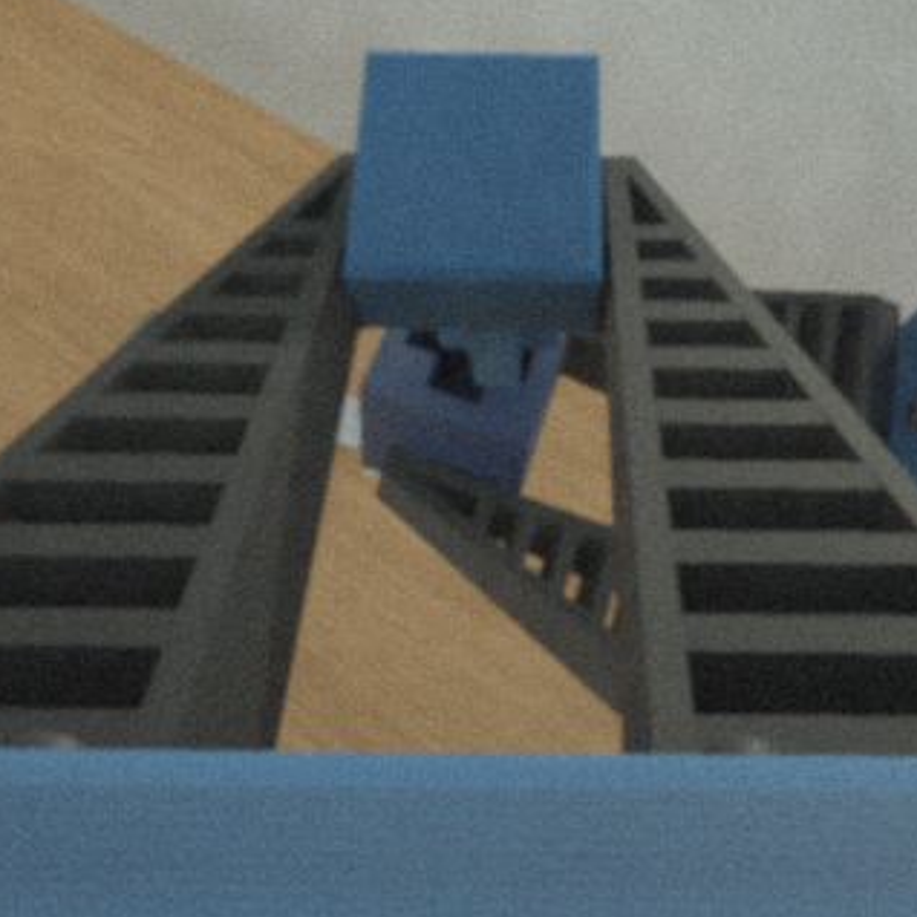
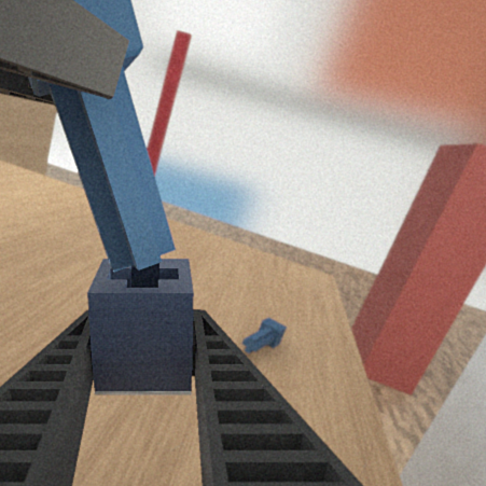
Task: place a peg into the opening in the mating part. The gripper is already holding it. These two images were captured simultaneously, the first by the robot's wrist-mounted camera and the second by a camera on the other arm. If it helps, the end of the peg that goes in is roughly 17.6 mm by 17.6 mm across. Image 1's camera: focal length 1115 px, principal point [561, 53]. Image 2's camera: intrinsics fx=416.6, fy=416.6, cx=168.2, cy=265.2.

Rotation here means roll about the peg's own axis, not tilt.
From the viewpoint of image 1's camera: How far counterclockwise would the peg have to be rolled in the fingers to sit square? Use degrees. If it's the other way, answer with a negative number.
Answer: 0
